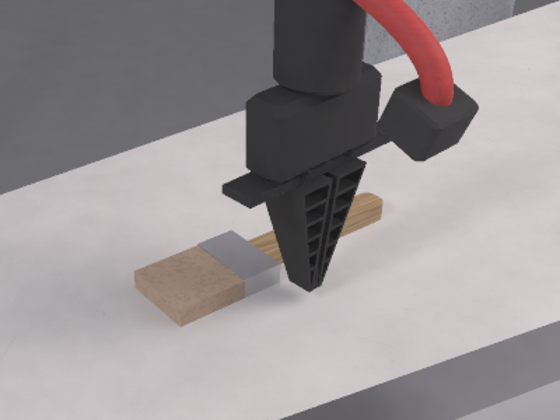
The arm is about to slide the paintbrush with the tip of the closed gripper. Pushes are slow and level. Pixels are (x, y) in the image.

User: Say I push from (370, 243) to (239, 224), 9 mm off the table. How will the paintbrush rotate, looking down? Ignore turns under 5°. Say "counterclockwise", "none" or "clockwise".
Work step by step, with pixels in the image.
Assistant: In the image, it goes mostly left.
The center of mass is at (252, 257).
The push's line passes above the center of mass.
Pushing left, above the center of mass, turns it counterclockwise.
Answer: counterclockwise
